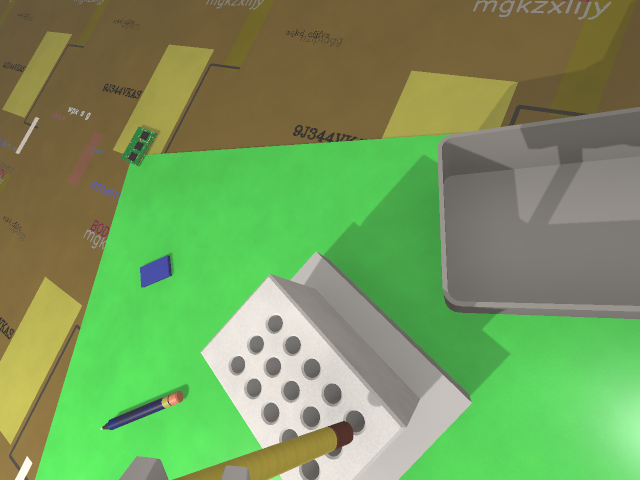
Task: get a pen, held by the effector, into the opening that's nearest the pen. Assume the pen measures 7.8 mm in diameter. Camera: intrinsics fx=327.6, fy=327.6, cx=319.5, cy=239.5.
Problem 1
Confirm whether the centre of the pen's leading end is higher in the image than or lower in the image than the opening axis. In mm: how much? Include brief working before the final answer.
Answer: Leading end at (346, 431), opening at (354, 421)
Gap along the axis ≈ 10.7 mm
Pushed straight in, it lands at (354, 425)
Its miss has a component of 3.5 px down in the image
Scale that way ≈ 2.69 px/mm
Offset = 3.5 / 2.69 = 1.3 mm
Answer: lower, 1.3 mm

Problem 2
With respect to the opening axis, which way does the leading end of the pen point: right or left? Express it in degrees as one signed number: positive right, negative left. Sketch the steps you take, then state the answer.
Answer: Leading end at (346, 431)
30 mm back along its center line: (293, 452)
If it were straight, that would be at (318, 458)
The difference has a component of 27.1 px left
At about 2.99 px/mm, that's 27.1 / 2.99 = 9.1 mm
Its rear end leans asin(9.1 / 30) = 18° that way, so its leading end points right
Answer: 18

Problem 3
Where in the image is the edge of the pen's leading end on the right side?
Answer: (352, 433)

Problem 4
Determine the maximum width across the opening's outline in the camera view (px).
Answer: 22 px

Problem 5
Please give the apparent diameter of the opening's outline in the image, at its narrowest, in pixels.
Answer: 19 px

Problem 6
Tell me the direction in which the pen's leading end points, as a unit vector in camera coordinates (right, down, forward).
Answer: [0.62, 0.22, 0.75]
